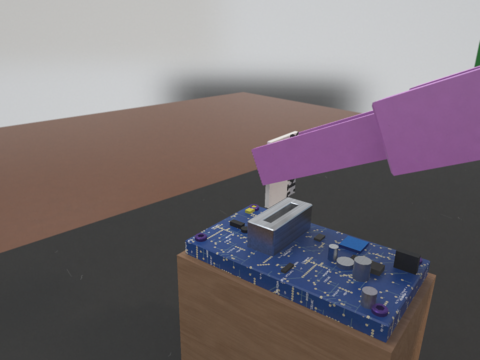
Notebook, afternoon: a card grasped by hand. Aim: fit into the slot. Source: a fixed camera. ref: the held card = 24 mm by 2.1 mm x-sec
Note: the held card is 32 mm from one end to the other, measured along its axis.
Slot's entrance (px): (281, 212)
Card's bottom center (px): (280, 199)
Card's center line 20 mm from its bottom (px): (282, 161)
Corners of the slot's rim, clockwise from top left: (262, 220), (291, 202), (298, 204), (270, 222)
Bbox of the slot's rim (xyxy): [262, 202, 298, 222]
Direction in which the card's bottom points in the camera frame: [-0.01, 0.93, 0.36]
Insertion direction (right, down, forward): [-0.02, 0.93, 0.36]
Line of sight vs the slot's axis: 65 degrees
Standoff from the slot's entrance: 6.8 mm
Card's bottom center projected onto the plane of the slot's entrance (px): (279, 212)
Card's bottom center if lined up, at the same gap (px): (282, 199)
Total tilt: 0 degrees
